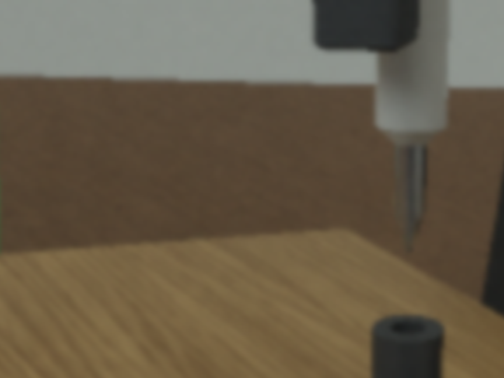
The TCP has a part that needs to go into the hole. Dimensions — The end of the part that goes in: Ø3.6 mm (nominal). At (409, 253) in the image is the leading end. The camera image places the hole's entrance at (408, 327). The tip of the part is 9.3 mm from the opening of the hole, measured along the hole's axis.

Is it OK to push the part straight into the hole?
Yes. It's lined up and straight, so guide it straight in.
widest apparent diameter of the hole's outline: 35 px
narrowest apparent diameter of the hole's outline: 13 px
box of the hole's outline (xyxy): [390, 321, 425, 334]
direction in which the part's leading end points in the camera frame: [-0.01, 0.93, 0.37]
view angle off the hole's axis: 68°
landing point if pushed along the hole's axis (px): (408, 327)
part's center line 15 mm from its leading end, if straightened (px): (411, 123)
